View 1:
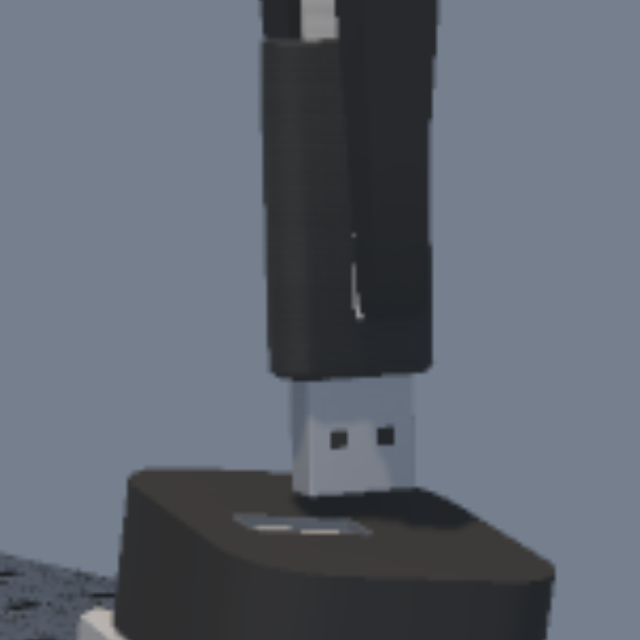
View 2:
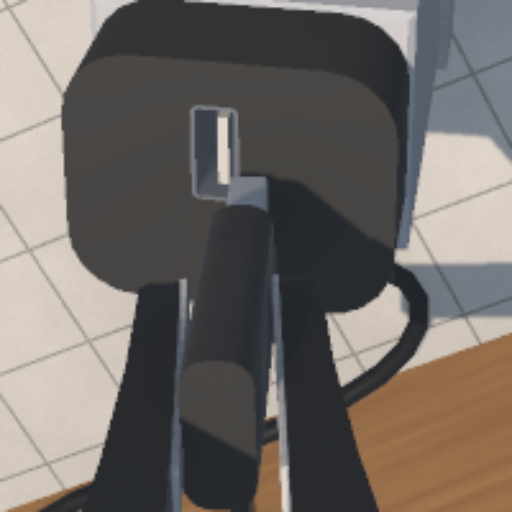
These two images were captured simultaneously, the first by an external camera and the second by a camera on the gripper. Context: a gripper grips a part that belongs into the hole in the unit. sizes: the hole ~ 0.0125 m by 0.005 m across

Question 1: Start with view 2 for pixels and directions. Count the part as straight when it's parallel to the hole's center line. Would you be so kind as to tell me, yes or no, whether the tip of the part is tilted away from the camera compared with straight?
Yes

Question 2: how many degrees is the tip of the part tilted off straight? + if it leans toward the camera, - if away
-8°

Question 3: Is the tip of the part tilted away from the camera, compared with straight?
Yes

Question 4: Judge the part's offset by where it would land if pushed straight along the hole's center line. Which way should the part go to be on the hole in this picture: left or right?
left

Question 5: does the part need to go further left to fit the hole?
yes

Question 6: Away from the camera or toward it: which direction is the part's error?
Away from the camera.

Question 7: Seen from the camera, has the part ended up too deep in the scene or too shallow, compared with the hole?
Too deep

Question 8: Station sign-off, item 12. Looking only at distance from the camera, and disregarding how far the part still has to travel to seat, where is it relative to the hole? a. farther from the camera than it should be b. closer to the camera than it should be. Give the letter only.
a

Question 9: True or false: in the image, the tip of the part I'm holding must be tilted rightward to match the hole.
True
